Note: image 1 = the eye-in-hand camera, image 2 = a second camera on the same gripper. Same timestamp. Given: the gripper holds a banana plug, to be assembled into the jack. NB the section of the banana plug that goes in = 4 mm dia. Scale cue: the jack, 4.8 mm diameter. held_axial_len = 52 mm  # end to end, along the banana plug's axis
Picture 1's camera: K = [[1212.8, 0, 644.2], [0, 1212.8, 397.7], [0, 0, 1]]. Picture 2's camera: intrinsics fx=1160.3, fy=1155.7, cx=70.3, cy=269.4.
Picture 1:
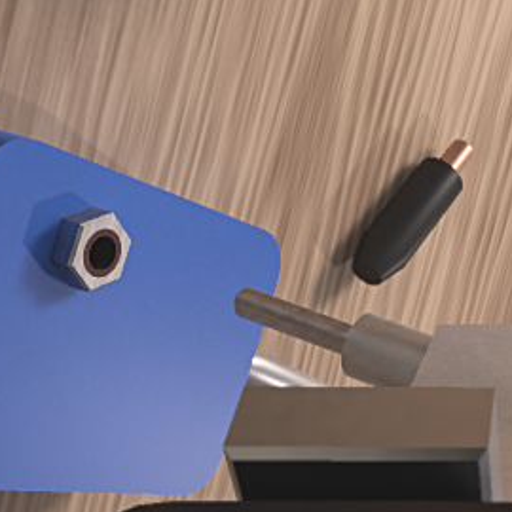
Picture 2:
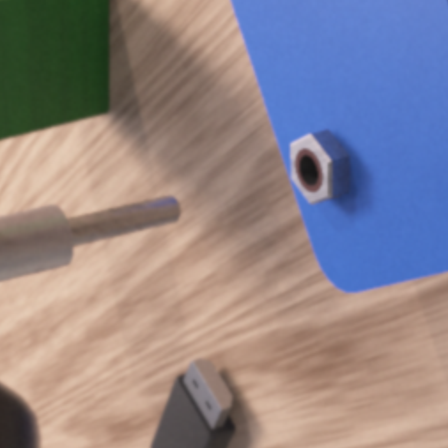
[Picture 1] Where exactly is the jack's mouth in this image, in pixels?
(102, 253)
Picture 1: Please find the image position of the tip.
(240, 300)
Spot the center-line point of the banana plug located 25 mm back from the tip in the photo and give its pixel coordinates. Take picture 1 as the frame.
(409, 363)
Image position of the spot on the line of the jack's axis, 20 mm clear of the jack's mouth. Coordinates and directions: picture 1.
(224, 291)
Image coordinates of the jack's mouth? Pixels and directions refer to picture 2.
(308, 170)
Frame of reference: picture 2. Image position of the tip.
(175, 208)
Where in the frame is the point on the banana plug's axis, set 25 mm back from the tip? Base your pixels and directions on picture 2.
(11, 246)
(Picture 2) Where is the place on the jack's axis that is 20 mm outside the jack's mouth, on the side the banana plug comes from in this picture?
(190, 204)
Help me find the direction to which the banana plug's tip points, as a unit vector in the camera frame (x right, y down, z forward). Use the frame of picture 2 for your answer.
[0.89, -0.22, 0.39]
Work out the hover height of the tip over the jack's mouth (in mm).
22.7 mm
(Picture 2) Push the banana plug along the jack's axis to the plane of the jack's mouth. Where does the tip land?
(310, 169)
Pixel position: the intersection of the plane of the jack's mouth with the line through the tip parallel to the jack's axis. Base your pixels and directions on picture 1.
(101, 256)
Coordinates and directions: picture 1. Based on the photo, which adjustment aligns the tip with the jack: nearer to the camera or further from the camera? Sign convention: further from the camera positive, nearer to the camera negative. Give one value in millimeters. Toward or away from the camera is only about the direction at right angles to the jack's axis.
-0.1
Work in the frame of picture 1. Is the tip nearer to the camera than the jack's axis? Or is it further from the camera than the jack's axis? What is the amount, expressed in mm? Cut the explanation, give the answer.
Further, 0.1 mm
